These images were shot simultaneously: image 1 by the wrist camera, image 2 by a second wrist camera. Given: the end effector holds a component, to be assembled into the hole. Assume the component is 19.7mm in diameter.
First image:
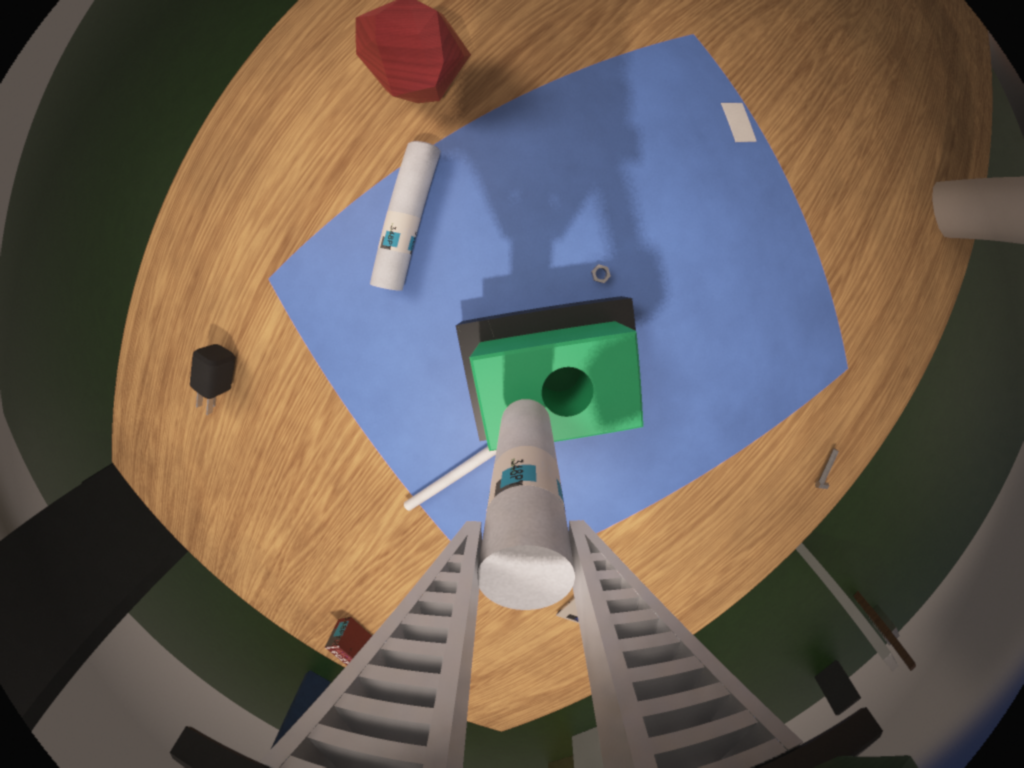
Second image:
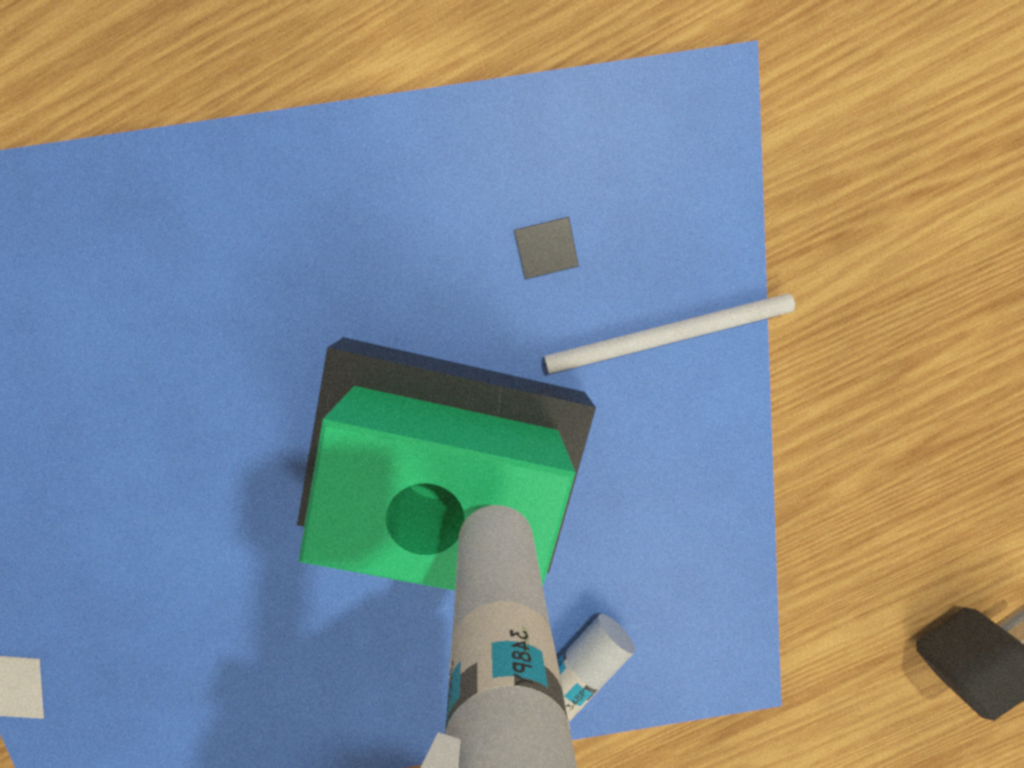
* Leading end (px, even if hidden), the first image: (525, 421)
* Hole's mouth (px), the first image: (567, 392)
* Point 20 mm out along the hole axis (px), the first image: (573, 407)
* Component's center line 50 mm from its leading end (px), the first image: (525, 488)
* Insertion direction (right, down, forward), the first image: [0.03, -0.27, 0.96]
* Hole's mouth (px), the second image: (425, 519)
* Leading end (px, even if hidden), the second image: (495, 537)
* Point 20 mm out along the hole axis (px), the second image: (417, 556)
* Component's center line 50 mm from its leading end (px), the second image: (503, 673)
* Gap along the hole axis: 12.7 mm
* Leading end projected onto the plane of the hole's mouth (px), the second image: (494, 515)
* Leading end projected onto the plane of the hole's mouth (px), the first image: (525, 410)

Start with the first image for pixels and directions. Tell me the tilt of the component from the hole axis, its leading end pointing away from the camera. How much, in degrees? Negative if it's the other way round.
0

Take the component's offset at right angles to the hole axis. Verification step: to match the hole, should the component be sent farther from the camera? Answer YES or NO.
NO

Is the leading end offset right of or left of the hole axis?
Left

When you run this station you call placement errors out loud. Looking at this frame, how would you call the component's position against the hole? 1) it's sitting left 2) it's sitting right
1

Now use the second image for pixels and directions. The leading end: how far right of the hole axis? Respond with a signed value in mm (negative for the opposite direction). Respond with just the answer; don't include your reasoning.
19.9

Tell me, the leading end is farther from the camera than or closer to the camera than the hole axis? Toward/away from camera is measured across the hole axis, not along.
Closer

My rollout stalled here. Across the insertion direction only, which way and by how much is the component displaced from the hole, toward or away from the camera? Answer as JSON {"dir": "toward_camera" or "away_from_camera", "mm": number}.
{"dir": "toward_camera", "mm": 2.7}
